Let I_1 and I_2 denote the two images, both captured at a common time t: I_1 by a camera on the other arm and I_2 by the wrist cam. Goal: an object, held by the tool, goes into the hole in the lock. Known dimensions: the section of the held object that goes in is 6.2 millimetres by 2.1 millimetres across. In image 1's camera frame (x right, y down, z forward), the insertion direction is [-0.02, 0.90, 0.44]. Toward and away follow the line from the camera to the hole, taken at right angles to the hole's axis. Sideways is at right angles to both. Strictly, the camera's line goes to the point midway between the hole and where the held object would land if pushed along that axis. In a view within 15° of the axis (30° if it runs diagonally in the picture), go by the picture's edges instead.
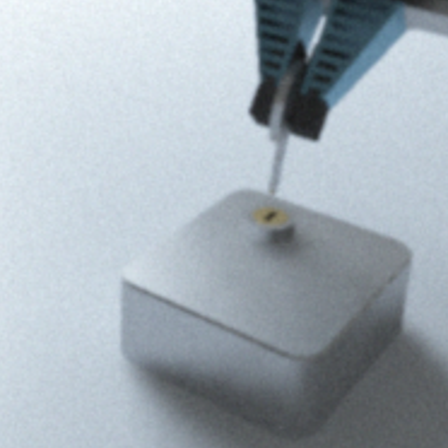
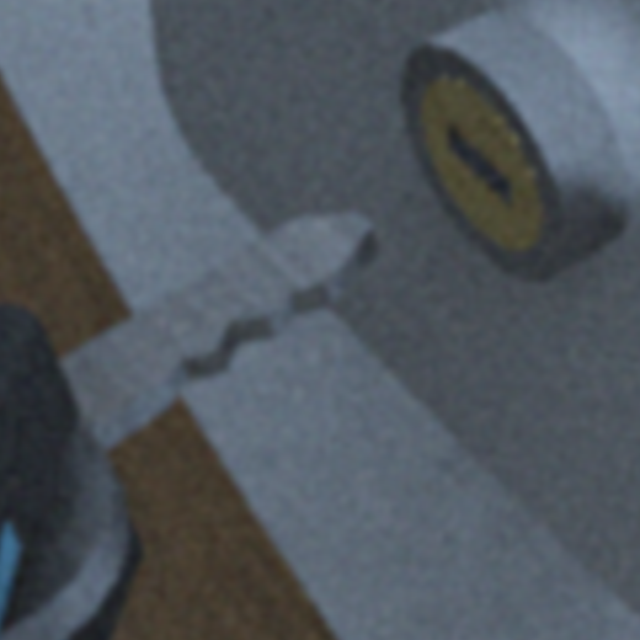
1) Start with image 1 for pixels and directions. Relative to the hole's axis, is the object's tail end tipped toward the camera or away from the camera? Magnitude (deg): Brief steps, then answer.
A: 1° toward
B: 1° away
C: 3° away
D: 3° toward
Leading end at (272, 192)
30 mm back along its center line: (287, 114)
If it were straight, that would be at (279, 110)
The difference has a component of 2.2 px toward the camera
At about 1.25 px/mm, that's 2.2 / 1.25 = 1.8 mm
Its tail end leans asin(1.8 / 30) = 3° that way, so its leading end points away from the camera
Answer: D

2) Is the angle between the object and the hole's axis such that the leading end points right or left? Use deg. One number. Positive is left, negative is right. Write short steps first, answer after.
Leading end at (272, 192)
30 mm back along its center line: (287, 114)
If it were straight, that would be at (279, 110)
The difference has a component of 8.5 px right
At about 3.15 px/mm, that's 8.5 / 3.15 = 2.7 mm
Its tail end leans asin(2.7 / 30) = 5° that way, so its leading end points left
Answer: 5
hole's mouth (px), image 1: (270, 216)
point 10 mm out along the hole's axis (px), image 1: (272, 190)
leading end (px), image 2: (366, 230)
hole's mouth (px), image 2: (480, 165)
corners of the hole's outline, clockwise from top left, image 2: (448, 121), (514, 182), (512, 209), (447, 148)
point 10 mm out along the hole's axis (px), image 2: (354, 233)
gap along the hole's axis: 9.2 mm
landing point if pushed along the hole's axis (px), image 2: (481, 167)
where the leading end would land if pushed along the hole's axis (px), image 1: (271, 216)
